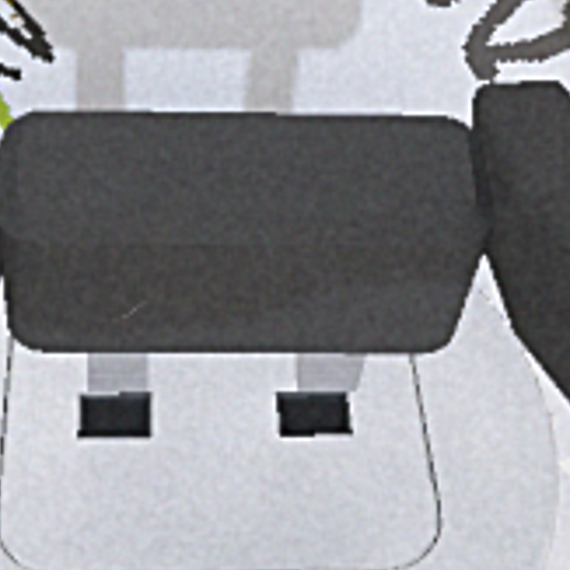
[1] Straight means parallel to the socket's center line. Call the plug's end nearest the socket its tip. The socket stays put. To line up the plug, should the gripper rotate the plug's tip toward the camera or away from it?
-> Rotate the tip 10° toward the camera.
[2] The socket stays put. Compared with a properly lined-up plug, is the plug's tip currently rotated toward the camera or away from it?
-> The tip is rotated 10° away from the camera.
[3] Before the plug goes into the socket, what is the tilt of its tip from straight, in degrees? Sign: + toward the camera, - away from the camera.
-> -10°
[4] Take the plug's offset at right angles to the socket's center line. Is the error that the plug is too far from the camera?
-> No
